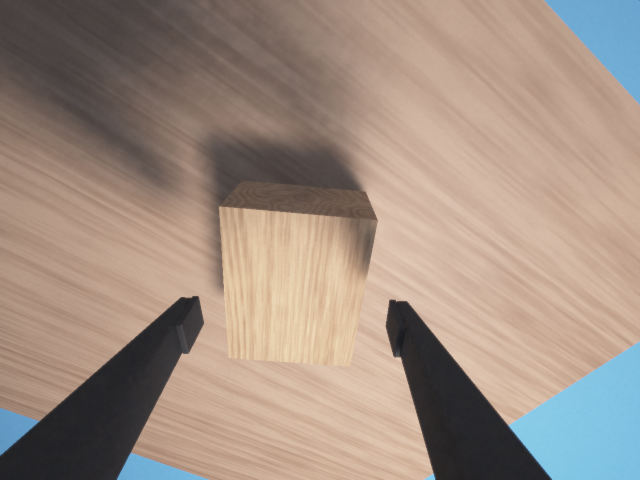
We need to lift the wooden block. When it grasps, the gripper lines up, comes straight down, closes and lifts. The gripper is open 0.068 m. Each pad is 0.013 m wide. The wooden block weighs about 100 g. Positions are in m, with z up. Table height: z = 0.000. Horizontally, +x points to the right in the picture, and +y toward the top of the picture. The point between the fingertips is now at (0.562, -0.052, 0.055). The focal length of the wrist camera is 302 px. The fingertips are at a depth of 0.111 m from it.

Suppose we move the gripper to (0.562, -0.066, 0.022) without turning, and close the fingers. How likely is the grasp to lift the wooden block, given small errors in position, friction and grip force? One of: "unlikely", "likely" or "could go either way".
could go either way

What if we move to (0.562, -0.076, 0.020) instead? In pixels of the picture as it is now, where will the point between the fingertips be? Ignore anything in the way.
(302, 302)

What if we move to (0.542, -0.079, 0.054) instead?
(249, 361)

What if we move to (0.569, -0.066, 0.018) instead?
(317, 284)

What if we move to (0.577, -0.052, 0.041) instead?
(334, 290)
